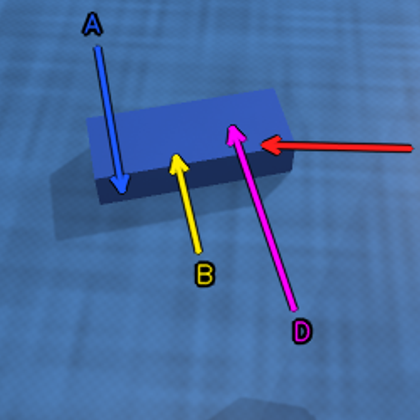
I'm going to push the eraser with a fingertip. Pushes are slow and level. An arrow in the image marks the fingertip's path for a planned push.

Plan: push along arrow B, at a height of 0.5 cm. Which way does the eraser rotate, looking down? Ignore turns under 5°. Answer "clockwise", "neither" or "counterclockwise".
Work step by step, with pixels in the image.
The push goes from (198, 251) to (176, 157).
In the image, it goes mostly up.
The center of mass is at (189, 145).
The push's line passes left of the center of mass.
Pushing up, left of the center of mass, turns it clockwise.
Answer: clockwise
